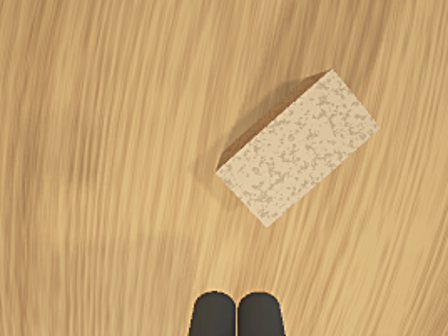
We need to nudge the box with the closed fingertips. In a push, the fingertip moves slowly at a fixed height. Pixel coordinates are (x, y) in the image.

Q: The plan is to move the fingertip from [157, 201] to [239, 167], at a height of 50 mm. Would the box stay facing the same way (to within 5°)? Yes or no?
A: Yes
